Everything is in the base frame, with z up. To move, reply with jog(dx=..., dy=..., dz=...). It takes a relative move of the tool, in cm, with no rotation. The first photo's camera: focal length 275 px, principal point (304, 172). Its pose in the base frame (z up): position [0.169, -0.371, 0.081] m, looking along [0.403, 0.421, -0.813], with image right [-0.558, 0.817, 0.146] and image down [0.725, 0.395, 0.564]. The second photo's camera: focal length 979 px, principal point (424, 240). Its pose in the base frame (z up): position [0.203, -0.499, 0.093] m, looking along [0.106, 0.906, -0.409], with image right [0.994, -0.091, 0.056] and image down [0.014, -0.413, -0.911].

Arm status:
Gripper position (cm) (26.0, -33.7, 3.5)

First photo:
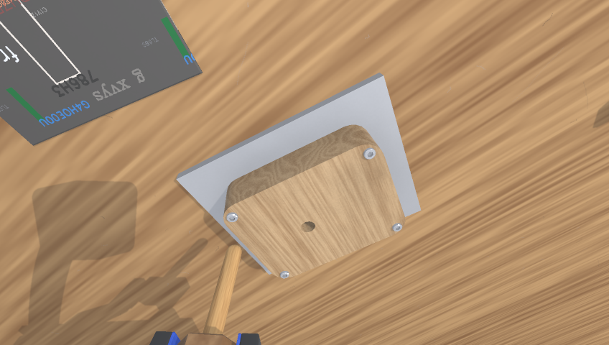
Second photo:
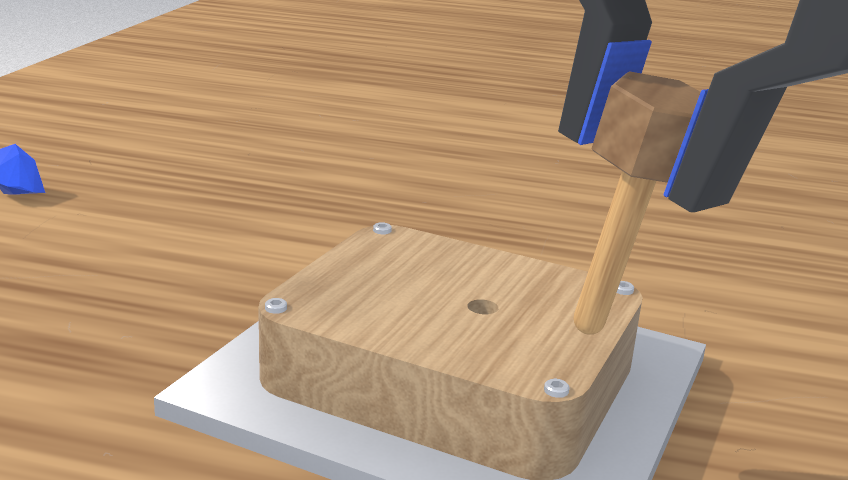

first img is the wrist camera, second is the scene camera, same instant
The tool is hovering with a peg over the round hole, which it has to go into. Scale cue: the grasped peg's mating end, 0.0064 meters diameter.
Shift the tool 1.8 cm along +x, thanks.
jog(dx=1.8, dy=0.0, dz=0.0)
